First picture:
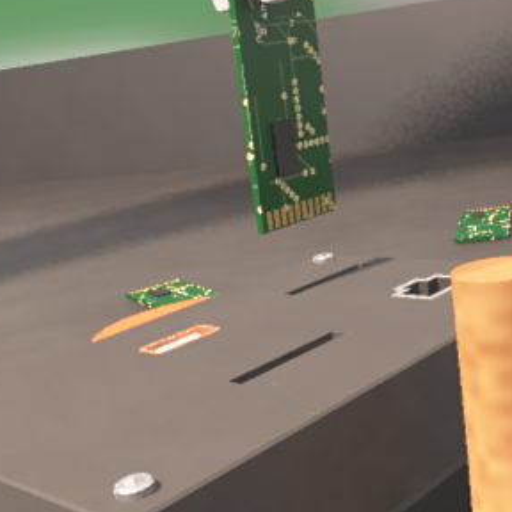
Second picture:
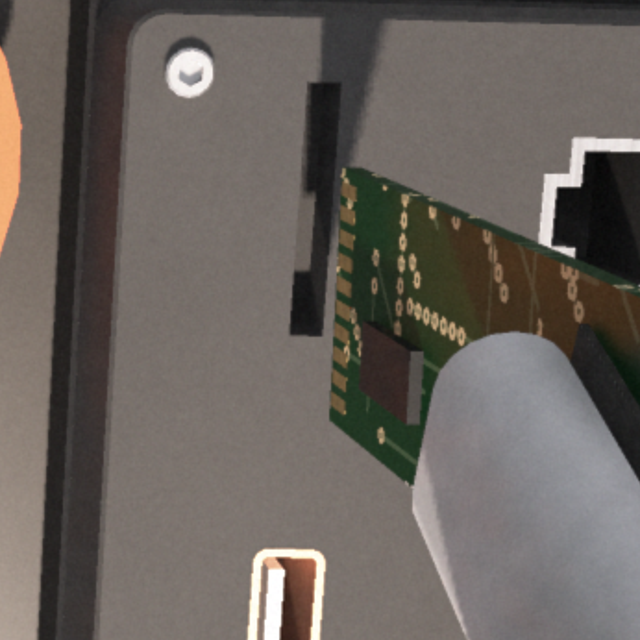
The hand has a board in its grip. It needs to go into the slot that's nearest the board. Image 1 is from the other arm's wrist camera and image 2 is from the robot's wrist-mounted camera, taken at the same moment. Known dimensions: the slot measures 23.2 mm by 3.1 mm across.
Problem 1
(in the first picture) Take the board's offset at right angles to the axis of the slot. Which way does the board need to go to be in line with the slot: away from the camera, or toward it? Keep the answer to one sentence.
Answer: It needs to go away from the camera.
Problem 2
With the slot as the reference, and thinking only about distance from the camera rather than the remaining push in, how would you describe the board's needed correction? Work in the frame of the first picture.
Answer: Further from the camera
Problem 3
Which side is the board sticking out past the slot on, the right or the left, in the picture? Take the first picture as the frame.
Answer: left
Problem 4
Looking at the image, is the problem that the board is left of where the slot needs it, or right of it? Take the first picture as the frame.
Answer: It's left of it.
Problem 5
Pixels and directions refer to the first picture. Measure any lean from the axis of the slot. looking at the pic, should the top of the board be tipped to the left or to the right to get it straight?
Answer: left
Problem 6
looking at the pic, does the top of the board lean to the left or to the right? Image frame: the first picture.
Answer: right
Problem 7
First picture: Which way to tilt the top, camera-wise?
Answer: Away from the camera.
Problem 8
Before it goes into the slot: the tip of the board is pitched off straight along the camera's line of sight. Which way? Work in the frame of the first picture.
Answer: Away from the lens
